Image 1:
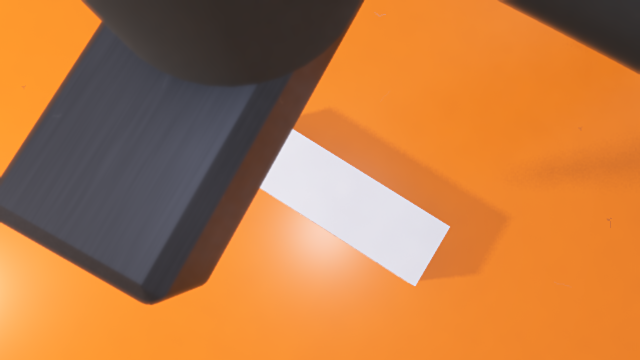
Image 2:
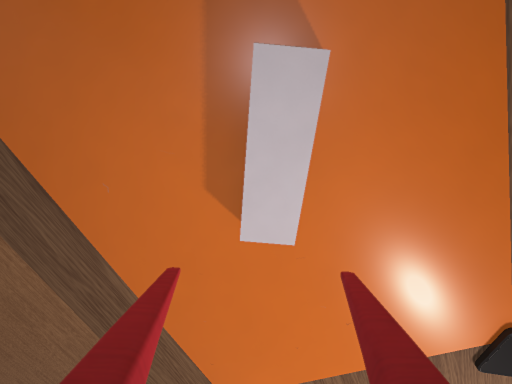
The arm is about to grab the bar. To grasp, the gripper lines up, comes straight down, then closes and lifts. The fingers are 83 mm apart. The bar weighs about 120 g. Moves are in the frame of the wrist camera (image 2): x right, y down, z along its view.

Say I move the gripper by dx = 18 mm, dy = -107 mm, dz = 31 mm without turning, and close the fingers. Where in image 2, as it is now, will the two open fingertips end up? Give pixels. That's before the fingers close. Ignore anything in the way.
(222, 86) and (355, 87)

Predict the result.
It's held firmly, and lifts cleanly.
